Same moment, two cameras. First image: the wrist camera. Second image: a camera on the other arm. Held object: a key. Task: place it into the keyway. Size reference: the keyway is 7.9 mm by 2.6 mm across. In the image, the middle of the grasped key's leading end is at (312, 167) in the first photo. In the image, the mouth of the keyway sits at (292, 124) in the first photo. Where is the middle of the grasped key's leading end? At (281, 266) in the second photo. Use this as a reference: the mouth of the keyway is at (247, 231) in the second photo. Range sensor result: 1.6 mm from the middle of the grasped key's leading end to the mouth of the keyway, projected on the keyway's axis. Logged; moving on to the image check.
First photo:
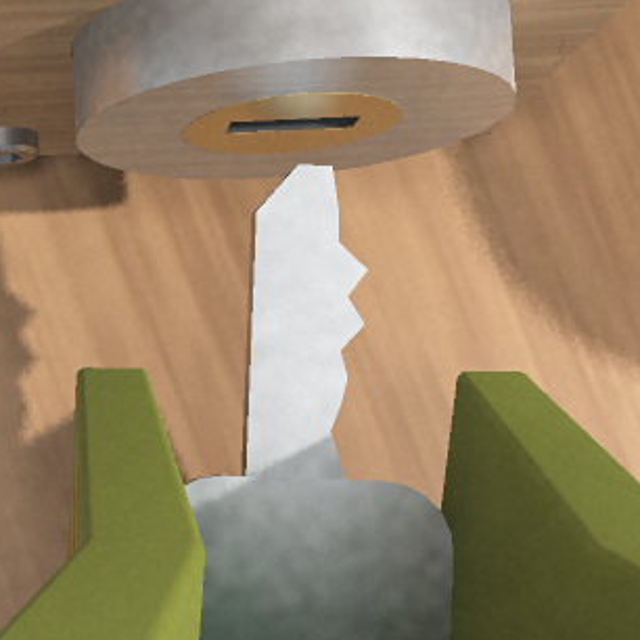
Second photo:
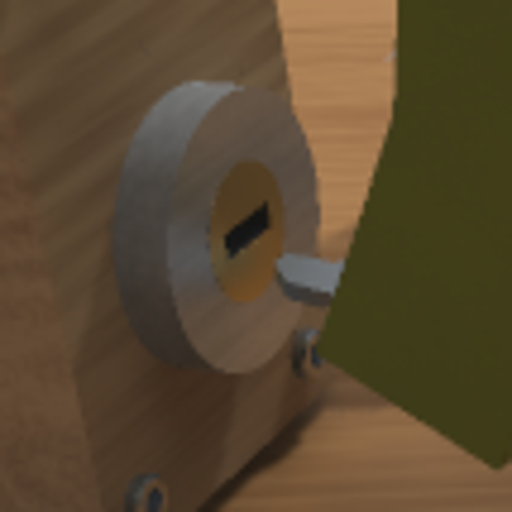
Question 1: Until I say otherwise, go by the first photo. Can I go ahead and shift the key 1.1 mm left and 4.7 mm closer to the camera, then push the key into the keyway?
No. Swing the key's back end 6° right and 6° closer to the camera, pivoting on its tip. Then make that move, and guide it straight in.
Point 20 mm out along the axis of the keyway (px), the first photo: (313, 450)
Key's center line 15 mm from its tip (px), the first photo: (302, 406)
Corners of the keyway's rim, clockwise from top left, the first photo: (231, 121), (361, 115), (351, 127), (224, 133)
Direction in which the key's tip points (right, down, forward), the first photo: [0.03, -1.00, -0.04]
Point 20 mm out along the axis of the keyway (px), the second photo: (442, 250)
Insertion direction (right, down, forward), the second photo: [-0.93, -0.12, 0.34]
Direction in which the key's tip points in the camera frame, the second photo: [-0.90, -0.26, 0.34]
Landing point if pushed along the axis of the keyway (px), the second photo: (265, 265)
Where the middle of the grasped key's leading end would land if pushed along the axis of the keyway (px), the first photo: (310, 142)
